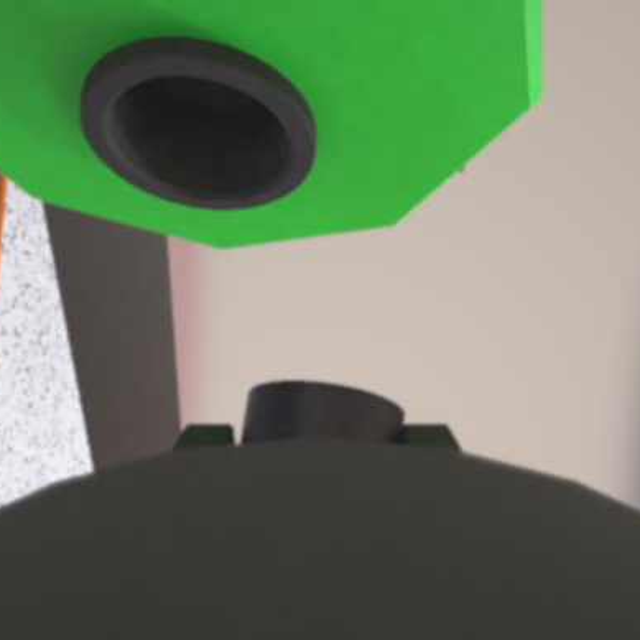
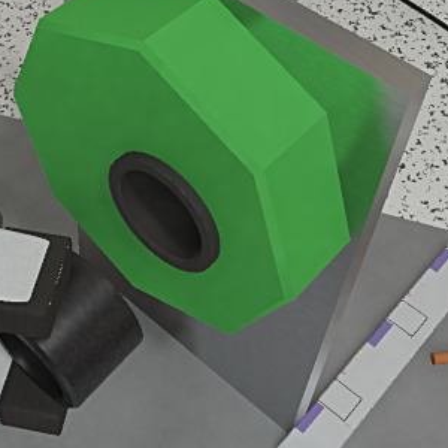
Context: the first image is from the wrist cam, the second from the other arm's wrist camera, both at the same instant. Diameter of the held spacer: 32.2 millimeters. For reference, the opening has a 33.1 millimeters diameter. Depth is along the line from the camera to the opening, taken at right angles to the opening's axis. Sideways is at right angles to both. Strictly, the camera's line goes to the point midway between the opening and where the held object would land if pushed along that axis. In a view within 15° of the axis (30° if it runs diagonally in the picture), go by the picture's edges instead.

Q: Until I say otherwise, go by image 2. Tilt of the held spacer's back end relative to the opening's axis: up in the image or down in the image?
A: down

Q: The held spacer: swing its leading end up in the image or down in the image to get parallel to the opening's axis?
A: down

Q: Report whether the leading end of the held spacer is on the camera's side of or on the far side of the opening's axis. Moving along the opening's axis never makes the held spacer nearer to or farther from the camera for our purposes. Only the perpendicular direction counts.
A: camera's side

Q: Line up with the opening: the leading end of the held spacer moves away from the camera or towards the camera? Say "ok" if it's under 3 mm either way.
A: away

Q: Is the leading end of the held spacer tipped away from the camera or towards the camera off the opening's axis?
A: towards

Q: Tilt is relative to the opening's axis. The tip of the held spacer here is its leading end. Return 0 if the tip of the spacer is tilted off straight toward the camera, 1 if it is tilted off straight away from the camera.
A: 0
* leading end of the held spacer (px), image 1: [326, 406]
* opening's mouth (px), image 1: [200, 146]
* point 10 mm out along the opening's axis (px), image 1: [196, 196]
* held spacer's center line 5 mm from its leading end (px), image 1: [322, 430]
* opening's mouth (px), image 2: [157, 216]
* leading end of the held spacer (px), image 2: [95, 294]
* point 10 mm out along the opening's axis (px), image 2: [135, 236]
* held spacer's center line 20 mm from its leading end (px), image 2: [35, 352]
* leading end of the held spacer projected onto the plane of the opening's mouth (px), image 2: [208, 194]
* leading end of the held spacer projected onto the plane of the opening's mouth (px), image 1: [335, 209]
